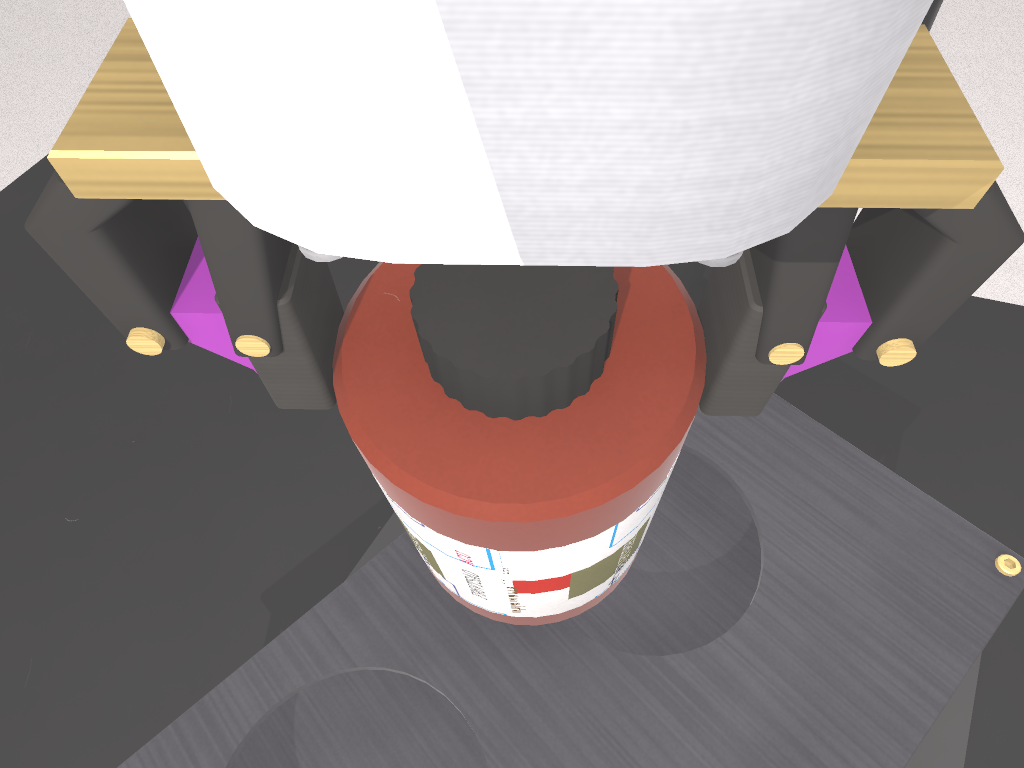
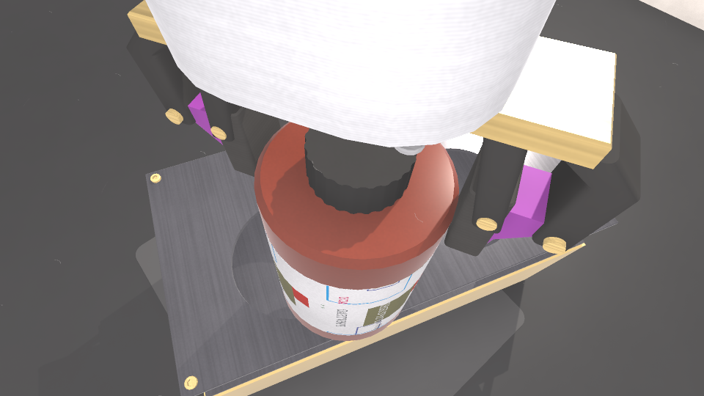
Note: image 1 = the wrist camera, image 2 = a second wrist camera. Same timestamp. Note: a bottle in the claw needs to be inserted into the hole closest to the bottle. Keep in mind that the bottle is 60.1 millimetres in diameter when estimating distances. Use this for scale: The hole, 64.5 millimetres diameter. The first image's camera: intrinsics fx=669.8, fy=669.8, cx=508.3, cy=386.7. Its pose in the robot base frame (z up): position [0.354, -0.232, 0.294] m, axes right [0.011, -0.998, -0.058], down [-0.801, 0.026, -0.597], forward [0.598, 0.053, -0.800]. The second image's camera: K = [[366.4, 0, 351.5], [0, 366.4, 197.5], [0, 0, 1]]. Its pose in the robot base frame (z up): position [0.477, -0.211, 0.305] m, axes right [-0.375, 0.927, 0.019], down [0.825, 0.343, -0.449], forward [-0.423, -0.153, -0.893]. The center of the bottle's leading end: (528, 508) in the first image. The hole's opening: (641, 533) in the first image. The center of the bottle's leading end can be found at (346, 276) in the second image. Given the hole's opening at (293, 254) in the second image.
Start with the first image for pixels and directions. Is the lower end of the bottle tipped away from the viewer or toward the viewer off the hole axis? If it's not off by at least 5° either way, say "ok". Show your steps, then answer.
Lower end at (528, 508)
50 mm back along its center line: (522, 425)
If it were straight, that would be at (520, 399)
The difference has a component of 25.0 px toward the viewer
At about 4.07 px/mm, that's 25.0 / 4.07 = 6.1 mm
Its top leans asin(6.1 / 50) = 7° that way, so its lower end points away from the viewer
Final answer: Away
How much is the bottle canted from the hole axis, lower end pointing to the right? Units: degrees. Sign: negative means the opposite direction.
-1
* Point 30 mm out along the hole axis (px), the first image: (653, 480)
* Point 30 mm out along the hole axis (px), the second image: (285, 233)
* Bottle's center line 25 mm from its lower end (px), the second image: (348, 253)
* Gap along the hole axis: 10.4 mm
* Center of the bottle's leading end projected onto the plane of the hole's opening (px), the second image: (345, 281)
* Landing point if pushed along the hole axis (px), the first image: (530, 525)
